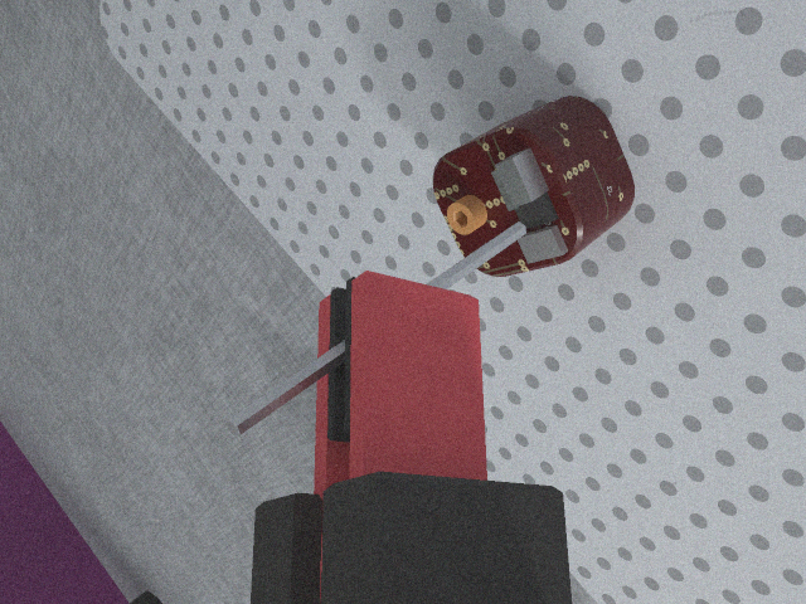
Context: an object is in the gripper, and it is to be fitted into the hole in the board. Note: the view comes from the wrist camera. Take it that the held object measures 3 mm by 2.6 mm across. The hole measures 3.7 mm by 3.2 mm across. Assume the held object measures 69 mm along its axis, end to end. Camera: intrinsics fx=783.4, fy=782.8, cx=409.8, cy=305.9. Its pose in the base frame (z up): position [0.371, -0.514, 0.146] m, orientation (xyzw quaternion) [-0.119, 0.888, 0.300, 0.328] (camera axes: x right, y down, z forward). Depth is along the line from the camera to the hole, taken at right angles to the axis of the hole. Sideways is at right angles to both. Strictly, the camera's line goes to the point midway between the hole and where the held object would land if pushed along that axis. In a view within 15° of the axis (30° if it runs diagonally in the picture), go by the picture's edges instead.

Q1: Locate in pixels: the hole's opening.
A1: x=460, y=219
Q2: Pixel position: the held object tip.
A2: x=520, y=228
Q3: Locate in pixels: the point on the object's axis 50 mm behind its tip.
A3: x=330, y=360
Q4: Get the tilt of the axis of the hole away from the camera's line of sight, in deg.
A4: 46°
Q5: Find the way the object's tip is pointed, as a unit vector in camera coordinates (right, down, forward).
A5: [0.65, -0.45, 0.61]
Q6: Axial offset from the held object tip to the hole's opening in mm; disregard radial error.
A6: 8.3 mm
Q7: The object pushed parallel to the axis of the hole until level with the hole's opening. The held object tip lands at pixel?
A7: x=544, y=211
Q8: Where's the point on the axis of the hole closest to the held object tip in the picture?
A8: x=436, y=234
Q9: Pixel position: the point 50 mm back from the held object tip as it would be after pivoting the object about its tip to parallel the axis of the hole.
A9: x=330, y=360
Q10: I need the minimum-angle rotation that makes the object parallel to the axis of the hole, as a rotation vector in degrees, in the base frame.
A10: [0, 0, 0]
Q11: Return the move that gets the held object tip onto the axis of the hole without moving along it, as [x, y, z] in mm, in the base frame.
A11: [20.1, 9.9, 0.0]
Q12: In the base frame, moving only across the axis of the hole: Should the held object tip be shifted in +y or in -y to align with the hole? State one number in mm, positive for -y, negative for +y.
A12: -9.9
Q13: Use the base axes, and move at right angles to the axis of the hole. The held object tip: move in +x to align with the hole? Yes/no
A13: yes
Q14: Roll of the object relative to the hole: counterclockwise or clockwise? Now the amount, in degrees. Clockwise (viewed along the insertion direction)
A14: Unclear from this view: probably between 5° clockwise and 26° counterclockwise. I'd look again from closer, or from another side.
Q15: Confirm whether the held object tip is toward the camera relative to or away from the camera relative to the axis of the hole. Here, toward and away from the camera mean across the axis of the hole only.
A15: toward
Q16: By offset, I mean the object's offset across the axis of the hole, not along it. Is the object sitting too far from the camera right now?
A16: No
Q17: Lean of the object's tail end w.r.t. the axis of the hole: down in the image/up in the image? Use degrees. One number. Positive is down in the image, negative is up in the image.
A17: 0
